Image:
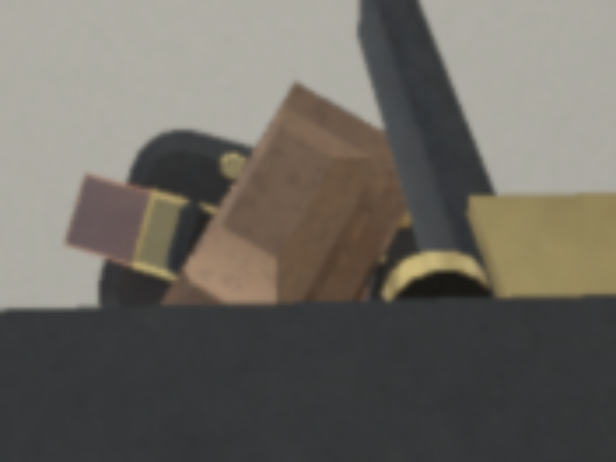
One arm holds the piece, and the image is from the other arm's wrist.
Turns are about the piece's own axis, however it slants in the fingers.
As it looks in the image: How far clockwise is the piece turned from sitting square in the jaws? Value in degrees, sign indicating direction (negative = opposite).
15.4
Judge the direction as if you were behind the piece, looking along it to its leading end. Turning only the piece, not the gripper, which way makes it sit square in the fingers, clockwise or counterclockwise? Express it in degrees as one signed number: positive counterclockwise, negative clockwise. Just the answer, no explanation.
-15.4
